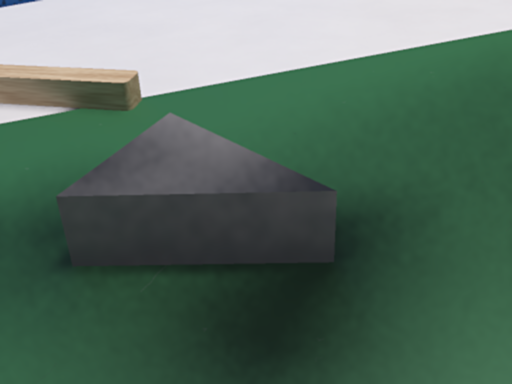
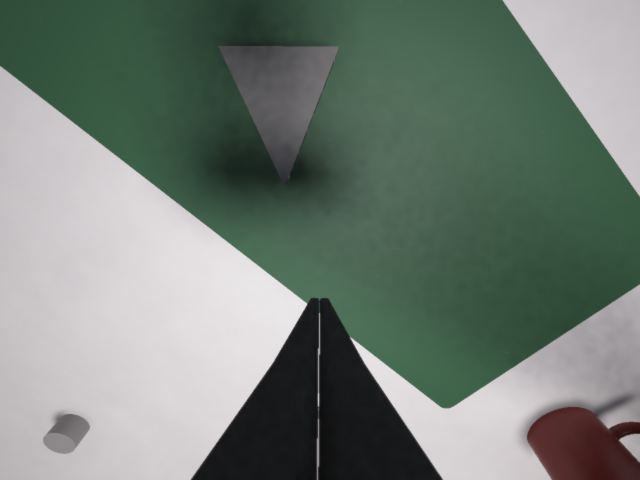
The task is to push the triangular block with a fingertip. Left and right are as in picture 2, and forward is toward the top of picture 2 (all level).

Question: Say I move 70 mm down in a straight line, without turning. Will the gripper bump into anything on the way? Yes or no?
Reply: No
